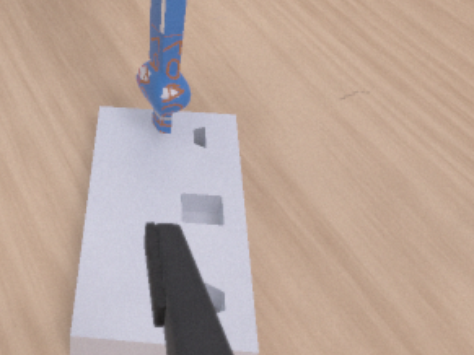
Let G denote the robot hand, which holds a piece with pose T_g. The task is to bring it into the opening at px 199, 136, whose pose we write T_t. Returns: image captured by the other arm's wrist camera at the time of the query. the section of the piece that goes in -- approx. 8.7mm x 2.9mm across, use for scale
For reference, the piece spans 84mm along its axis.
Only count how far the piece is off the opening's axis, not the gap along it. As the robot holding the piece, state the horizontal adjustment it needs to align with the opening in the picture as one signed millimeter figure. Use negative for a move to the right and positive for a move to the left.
-11 mm

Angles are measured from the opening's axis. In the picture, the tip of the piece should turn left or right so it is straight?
left

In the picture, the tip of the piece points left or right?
right

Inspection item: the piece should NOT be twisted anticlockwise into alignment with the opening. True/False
True

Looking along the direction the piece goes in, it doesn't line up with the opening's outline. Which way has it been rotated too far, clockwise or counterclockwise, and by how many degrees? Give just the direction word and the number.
counterclockwise 20

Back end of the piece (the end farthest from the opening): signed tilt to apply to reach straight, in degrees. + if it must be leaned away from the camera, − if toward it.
-10°
